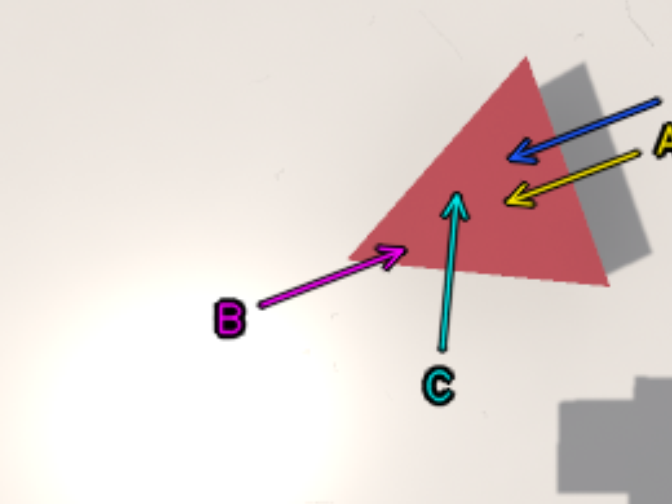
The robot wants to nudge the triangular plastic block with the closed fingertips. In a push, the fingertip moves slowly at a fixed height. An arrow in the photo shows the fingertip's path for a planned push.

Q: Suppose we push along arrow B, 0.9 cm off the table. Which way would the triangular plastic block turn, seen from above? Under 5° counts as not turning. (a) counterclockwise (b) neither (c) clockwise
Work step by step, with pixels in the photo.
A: The push goes from [261, 305] to [401, 250].
In the photo, it goes mostly right.
The center of mass is at [493, 209].
The push's line passes through the center of mass.
Pushing right, through the center of mass, slides it with almost no turn.
Answer: b
